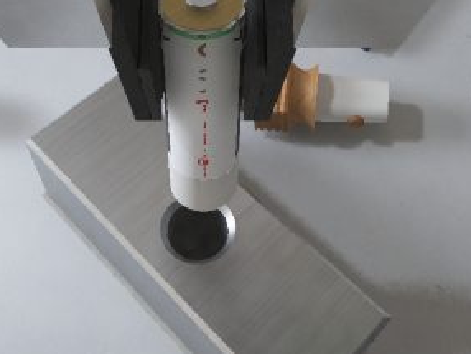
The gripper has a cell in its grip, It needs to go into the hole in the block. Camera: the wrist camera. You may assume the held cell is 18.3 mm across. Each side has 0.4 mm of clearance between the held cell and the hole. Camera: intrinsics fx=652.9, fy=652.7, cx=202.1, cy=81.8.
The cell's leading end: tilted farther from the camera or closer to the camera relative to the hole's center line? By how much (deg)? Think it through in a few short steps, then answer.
If it were straight, the cell would be seen about 27° from end-on
It's seen about 34° from end-on
Its tail end leans 34 - 27 = 7° farther from the camera, so its leading end points closer to the camera
Final answer: 7° closer
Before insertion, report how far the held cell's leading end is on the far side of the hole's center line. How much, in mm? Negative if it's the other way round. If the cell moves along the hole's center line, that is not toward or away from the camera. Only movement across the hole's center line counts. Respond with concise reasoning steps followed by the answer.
Leading end at (203, 183), hole at (197, 227)
Gap along the axis ≈ 26.4 mm
Pushed straight in, it lands at (203, 223)
Its miss has a component of 4.6 px farther from the camera
Scale that way ≈ 3.06 px/mm
Offset = 4.6 / 3.06 = 1.5 mm
Final answer: 1.5
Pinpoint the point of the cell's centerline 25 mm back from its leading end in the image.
(203, 126)
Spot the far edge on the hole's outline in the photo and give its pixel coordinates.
(197, 199)
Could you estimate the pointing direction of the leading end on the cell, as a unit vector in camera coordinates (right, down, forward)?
[0.01, 0.68, 0.74]
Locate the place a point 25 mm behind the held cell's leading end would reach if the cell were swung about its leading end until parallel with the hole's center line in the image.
(204, 135)
